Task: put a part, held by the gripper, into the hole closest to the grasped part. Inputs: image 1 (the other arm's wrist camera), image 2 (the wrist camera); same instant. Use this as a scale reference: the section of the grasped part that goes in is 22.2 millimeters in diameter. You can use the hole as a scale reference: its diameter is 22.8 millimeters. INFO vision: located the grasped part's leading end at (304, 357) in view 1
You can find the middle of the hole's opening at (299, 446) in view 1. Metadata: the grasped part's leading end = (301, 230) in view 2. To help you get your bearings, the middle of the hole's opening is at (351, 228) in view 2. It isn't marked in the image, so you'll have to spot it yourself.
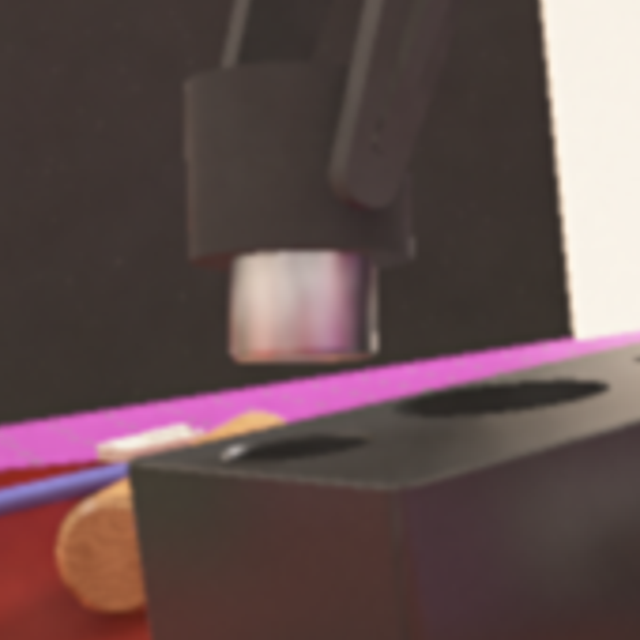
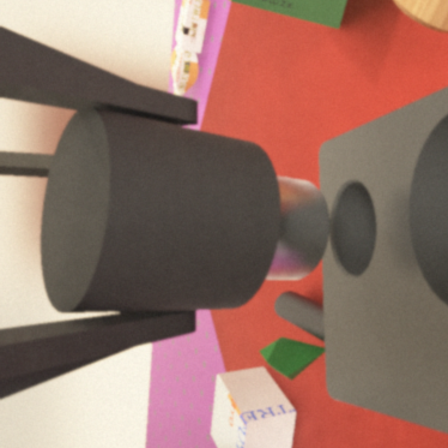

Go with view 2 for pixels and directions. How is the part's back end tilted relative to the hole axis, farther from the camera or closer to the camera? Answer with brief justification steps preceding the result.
If it were straight, the part would be seen about 67° from end-on
It's seen about 58° from end-on
Its back end leans 67 - 58 = 9° closer to the camera, so its tip points farther from the camera
Answer: Closer

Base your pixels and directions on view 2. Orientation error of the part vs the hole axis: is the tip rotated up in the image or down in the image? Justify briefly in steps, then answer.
Tip at (301, 230)
30 mm back along its center line: (154, 216)
If it were straight, that would be at (145, 230)
The difference has a component of 13.6 px up in the image
At about 5.4 px/mm, that's 13.6 / 5.4 = 2.5 mm
Its back end leans asin(2.5 / 30) = 5° that way, so its tip points down in the image
Answer: Down

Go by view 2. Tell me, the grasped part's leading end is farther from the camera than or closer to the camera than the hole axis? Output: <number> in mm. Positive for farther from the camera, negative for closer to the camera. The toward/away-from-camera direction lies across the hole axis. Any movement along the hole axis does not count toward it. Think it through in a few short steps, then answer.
View 2: tip at (301, 230), hole at (351, 228)
View 1: tip at (304, 357), hole at (299, 446)
Let g be the gap along the axis, d the offset away from view 2's camera, and s the offset downward in view 2
s ≈ 0.3 mm
In view 2 it looks 10.8 mm out along the axis: 0.89 g + 0.46 d = 10.8
In view 1 it looks 2.5 mm across the axis (right is positive): -0.84 d + 0.54 s = 2.5
Solving: g = 13.6 mm, d = -2.8 mm
Answer: -2.8
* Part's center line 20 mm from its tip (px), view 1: (301, 230)
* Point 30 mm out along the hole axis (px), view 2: (218, 228)
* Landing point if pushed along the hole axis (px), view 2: (356, 230)
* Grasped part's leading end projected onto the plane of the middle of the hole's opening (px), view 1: (315, 443)

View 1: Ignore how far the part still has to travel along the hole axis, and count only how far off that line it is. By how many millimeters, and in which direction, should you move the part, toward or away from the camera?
1.2 mm toward the camera

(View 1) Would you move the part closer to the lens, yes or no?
Yes
